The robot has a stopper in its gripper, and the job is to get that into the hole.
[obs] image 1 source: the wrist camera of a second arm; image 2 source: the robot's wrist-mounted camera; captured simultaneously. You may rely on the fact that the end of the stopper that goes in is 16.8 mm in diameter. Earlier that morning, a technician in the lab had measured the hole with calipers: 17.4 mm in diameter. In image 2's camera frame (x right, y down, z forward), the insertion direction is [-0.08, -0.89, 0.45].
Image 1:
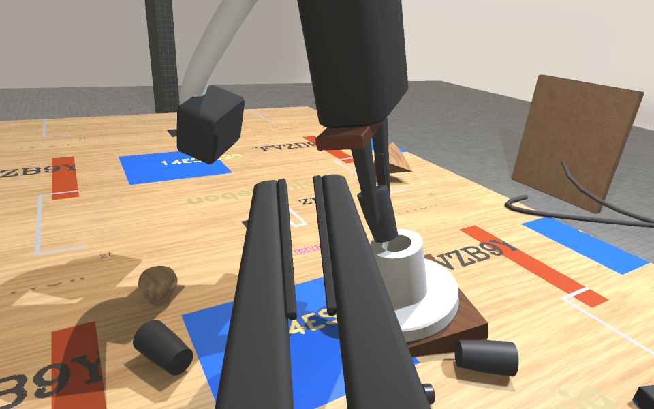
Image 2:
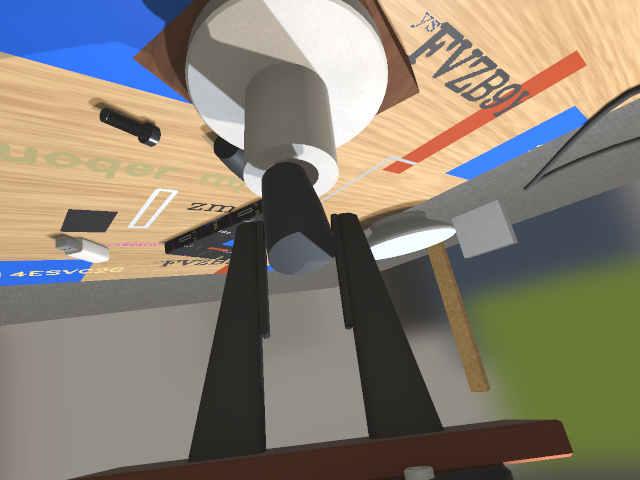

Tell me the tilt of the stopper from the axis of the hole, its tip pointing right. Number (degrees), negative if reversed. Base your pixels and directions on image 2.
-7.9

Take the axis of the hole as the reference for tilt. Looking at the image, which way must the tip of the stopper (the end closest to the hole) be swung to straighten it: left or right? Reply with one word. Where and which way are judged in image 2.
right

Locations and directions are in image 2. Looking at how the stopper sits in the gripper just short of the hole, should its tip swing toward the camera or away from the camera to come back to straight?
Its tip should swing 12.4° toward the camera.

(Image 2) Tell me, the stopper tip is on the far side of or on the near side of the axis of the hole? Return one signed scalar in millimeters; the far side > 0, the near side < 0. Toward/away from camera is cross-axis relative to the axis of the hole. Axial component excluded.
-5

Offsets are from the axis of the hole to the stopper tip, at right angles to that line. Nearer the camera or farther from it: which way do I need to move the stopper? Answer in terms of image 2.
Farther from it.

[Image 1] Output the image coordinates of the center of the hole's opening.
(396, 242)

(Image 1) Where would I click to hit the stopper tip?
(386, 237)

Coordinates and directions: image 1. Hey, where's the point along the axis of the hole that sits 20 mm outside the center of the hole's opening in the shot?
(392, 212)

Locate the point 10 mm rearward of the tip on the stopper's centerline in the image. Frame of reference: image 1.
(381, 221)

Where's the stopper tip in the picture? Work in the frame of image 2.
(284, 180)

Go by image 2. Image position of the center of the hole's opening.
(291, 176)

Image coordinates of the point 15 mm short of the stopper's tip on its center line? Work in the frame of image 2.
(293, 216)

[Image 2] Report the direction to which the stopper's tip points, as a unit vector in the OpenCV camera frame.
[-0.23, -0.75, 0.62]

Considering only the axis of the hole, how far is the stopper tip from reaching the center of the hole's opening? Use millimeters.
5 mm

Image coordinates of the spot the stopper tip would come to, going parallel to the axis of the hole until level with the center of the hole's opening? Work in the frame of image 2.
(284, 167)

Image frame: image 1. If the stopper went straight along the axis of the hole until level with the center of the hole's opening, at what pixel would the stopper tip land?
(387, 244)

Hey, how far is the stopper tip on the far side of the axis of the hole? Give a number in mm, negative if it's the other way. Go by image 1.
-1
